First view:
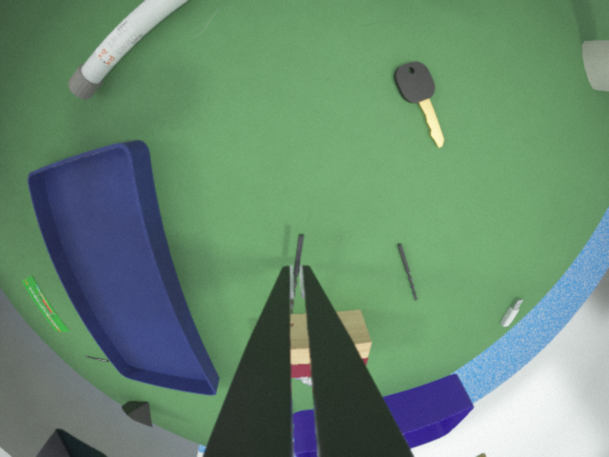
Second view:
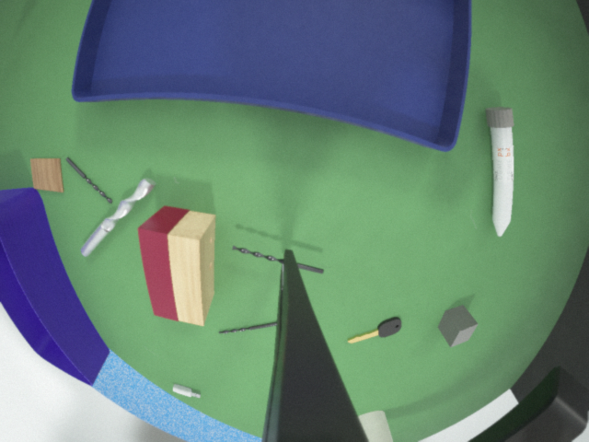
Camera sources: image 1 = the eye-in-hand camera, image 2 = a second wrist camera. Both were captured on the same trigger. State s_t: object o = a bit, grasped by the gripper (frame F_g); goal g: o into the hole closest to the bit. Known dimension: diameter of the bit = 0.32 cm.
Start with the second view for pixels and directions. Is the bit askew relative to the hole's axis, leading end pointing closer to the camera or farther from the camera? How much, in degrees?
Closer, 5 degrees
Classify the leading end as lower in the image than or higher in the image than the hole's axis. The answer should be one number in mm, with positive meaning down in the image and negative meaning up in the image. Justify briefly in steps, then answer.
Leading end at (232, 247), hole at (210, 240)
Gap along the axis ≈ 13.9 mm
Pushed straight in, it lands at (209, 243)
Its miss has a component of 2.8 px down in the image
Scale that way ≈ 1.71 px/mm
Offset = 2.8 / 1.71 = 1.6 mm
=> 1.6
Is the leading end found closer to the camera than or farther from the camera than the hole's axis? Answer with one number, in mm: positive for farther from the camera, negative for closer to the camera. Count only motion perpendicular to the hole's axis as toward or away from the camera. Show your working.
The second view: leading end at (232, 247), hole at (210, 240)
The first view: leading end at (290, 312), hole at (291, 324)
Let g be the gap along the axis, d the offset away from the second view's camera, and s the offset downward in the second view
s ≈ 1.6 mm
In the second view it looks 13.1 mm out along the axis: 0.98 g + 0.22 d = 13.1
In the first view it looks 0.1 mm across the axis (right is positive): 0.56 d + 0.83 s = 0.1
Solving: g = 13.9 mm, d = -2.2 mm
=> -2.2
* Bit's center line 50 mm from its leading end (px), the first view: (299, 244)
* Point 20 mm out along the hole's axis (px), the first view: (289, 303)
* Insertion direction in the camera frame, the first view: [0.02, 0.92, 0.38]
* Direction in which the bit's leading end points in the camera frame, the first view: [-0.13, 0.92, 0.37]
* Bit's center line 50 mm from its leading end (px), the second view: (313, 269)
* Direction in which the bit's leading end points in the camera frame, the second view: [-0.94, -0.29, -0.17]
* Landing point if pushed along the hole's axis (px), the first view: (291, 327)
